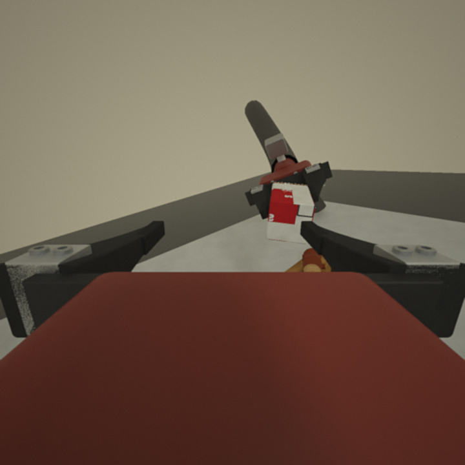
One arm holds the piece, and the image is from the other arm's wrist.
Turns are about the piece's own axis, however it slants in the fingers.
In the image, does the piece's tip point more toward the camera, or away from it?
toward

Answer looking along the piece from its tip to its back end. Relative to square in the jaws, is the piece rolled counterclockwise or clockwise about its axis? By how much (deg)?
clockwise, 27°
